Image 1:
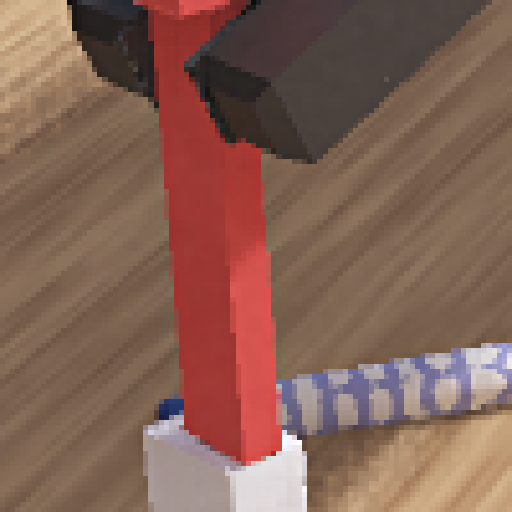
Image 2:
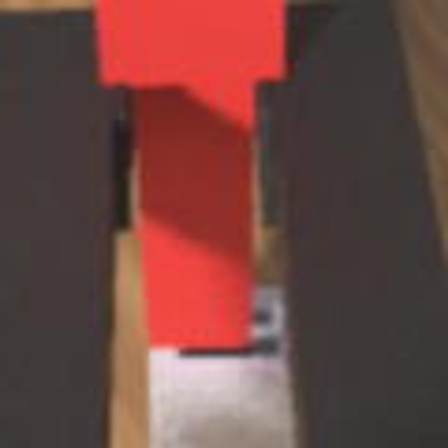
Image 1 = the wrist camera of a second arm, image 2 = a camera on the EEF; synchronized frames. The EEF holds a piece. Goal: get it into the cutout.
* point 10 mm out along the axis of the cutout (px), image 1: [214, 347]
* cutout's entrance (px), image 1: [221, 435]
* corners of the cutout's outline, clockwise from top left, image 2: [175, 310], [282, 308], [284, 356], [176, 359]
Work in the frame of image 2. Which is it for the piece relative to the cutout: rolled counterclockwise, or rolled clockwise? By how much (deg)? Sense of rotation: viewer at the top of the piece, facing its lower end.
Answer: 0 degrees
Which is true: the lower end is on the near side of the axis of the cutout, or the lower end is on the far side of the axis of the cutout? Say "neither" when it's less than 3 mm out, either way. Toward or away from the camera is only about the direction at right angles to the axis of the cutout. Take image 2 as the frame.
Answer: neither
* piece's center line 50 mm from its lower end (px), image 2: [190, 14]
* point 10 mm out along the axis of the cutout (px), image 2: [233, 281]
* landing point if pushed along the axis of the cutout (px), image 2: [199, 328]
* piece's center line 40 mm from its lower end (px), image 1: [204, 80]
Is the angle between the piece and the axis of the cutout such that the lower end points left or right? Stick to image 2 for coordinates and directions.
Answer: right
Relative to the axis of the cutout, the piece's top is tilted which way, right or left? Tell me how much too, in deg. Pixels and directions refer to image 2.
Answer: left, 2 degrees
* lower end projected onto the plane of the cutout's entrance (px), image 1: [234, 446]
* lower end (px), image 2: [199, 326]
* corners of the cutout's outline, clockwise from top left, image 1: [172, 428], [211, 413], [272, 443], [232, 459]
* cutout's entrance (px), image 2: [230, 333]
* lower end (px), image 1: [233, 443]
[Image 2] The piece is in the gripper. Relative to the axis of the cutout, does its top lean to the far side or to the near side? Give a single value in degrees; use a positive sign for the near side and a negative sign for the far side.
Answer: -1
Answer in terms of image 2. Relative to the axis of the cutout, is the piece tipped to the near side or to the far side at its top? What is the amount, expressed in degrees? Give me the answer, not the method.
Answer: far side, 1 degree
